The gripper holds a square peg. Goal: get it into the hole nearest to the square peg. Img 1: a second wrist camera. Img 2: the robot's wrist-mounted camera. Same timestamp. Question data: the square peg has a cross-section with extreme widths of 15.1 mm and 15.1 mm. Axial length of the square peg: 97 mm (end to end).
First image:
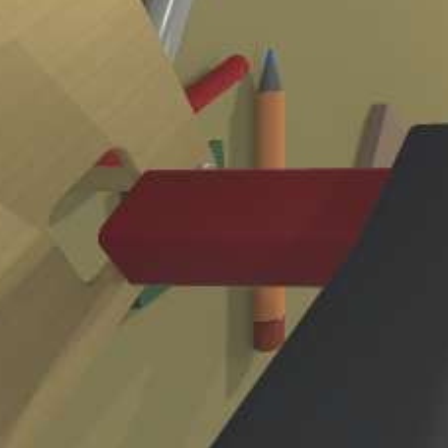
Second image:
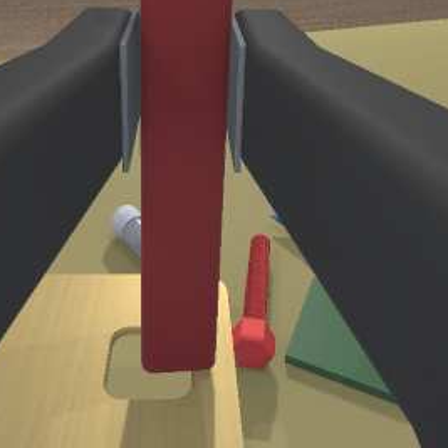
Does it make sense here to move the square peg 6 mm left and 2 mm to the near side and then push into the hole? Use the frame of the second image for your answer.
No. Roll the square peg 5° clockwise, as seen from its tail end. Then make that move, and guide it straight in.
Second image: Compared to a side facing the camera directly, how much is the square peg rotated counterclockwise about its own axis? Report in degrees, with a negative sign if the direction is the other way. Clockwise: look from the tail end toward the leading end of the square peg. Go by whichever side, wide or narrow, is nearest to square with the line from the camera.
5
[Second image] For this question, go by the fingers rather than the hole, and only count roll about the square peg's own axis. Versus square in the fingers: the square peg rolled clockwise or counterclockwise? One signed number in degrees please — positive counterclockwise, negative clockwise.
5
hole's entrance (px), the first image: (106,214)
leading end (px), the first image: (141,226)
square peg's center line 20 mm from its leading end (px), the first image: (247,226)
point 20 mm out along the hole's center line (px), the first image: (216,212)
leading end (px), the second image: (177,342)
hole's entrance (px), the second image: (150,360)
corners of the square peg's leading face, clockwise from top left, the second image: (141,316), (208,312), (217,370), (141,375)
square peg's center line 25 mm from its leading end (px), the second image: (179,241)
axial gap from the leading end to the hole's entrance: 2 mm
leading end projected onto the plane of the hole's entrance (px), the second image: (176,351)
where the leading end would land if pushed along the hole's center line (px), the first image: (128,226)
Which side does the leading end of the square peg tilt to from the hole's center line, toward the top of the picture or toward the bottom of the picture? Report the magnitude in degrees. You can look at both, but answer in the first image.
1° up
